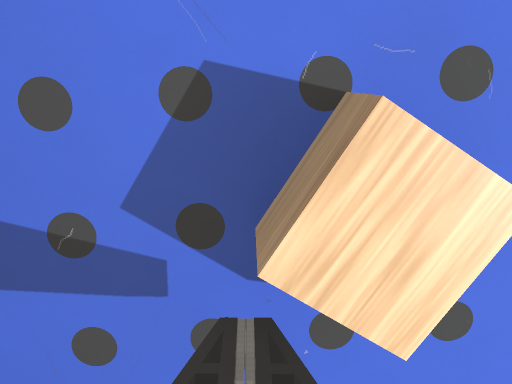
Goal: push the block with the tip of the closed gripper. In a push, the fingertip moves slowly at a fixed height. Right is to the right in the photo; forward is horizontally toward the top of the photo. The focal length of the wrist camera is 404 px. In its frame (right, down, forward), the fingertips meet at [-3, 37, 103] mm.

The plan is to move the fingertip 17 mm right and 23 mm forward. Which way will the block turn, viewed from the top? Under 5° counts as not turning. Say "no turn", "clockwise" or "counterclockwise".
clockwise

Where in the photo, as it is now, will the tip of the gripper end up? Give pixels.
[316, 253]

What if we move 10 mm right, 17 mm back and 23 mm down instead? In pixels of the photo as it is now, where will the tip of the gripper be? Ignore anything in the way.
[277, 338]
